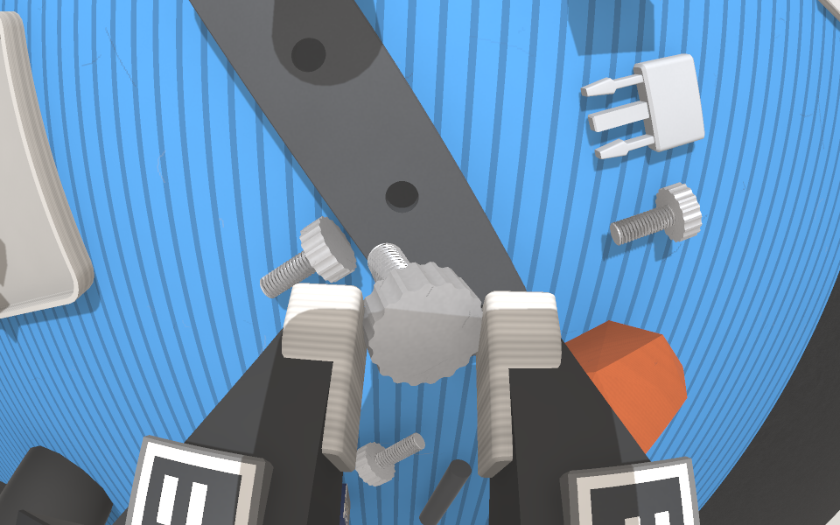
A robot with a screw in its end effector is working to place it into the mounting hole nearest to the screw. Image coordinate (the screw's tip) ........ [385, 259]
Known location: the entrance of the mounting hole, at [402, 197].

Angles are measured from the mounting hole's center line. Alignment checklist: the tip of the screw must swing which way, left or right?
right

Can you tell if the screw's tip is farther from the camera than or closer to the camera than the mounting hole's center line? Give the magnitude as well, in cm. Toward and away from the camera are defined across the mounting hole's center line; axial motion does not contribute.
Farther, 0.60 cm

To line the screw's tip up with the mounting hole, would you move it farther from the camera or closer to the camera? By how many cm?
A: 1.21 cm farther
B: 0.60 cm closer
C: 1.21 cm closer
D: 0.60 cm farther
B
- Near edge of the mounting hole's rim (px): [403, 181]
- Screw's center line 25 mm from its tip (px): [421, 323]
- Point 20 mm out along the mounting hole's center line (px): [401, 223]
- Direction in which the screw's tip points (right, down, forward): [-0.30, -0.41, 0.86]
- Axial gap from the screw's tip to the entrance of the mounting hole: 2.57 cm
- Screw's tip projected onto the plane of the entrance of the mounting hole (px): [388, 218]
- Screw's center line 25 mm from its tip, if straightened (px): [379, 326]
